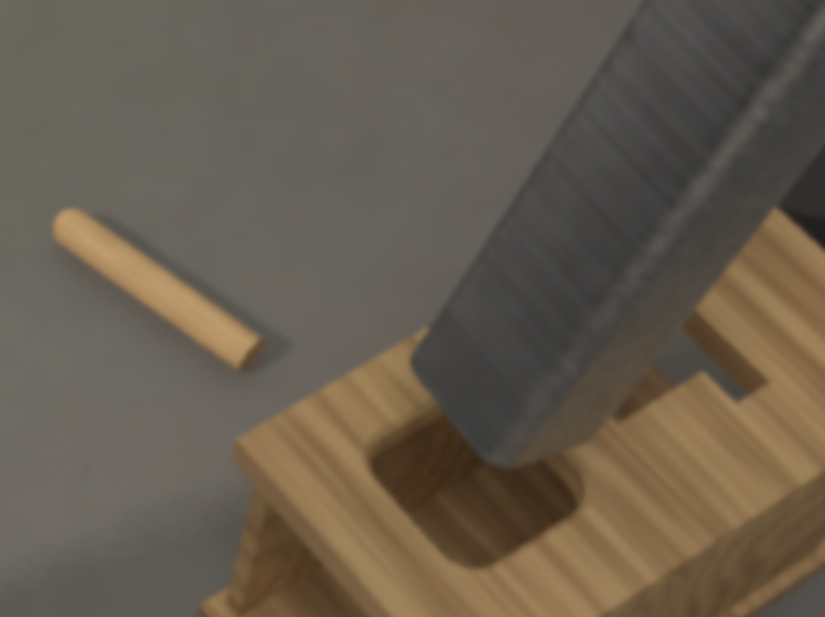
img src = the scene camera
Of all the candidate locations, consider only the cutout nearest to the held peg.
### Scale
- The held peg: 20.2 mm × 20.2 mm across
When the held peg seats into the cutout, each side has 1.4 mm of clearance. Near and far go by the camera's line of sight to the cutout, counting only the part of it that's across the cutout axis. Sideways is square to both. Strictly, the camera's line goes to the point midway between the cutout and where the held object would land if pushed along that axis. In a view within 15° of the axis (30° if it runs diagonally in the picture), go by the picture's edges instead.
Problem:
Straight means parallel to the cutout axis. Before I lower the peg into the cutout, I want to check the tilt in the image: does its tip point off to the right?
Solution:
No
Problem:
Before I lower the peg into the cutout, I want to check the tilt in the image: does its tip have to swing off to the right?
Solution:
Yes
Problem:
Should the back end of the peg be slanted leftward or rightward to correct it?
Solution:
It should be slanted leftward.
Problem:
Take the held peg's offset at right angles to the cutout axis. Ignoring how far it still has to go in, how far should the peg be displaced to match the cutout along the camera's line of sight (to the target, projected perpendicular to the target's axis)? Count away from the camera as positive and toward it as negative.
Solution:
-1.1 mm
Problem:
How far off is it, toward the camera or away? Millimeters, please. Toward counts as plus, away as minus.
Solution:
-1.1 mm
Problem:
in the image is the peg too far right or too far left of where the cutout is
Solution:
too far left
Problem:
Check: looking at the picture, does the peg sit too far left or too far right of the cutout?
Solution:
Too far left
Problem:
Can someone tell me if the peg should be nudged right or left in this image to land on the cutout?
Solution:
It should be nudged right.
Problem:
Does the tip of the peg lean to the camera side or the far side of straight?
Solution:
It leans to the camera side, by 14.0°.
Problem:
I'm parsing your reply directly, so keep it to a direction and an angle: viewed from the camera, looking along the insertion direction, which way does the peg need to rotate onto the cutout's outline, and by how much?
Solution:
counterclockwise 4.0°
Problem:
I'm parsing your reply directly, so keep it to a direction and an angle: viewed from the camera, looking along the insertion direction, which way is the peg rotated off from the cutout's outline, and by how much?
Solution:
clockwise 4.0°
